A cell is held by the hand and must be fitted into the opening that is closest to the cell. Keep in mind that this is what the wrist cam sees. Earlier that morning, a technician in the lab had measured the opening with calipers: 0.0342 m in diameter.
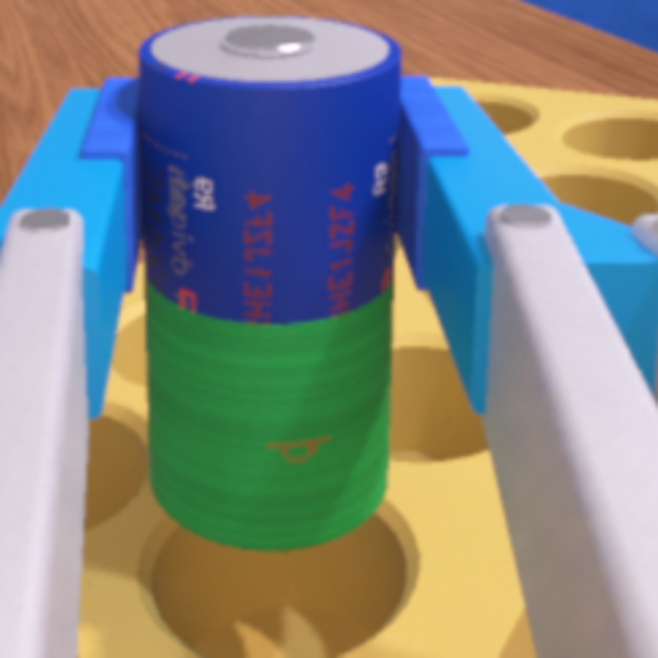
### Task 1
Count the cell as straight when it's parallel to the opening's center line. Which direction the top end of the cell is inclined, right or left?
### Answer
It is inclined to the right.

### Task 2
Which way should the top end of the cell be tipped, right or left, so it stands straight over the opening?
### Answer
It should be tipped left.

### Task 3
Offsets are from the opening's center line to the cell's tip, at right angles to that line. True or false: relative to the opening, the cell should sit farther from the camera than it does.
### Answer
False

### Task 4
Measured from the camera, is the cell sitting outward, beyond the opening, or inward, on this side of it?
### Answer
Outward
